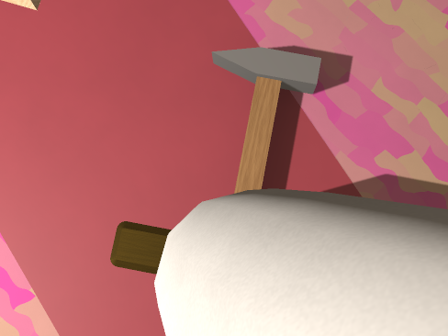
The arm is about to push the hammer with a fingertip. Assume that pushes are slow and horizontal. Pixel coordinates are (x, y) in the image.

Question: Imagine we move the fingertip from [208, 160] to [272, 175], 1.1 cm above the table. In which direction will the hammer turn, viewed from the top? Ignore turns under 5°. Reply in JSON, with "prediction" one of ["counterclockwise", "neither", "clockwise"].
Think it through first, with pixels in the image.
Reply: In the image, it goes mostly right.
The center of mass is at [273, 77].
The push's line passes below the center of mass.
Pushing right, below the center of mass, turns it counterclockwise.
Answer: {"prediction": "counterclockwise"}
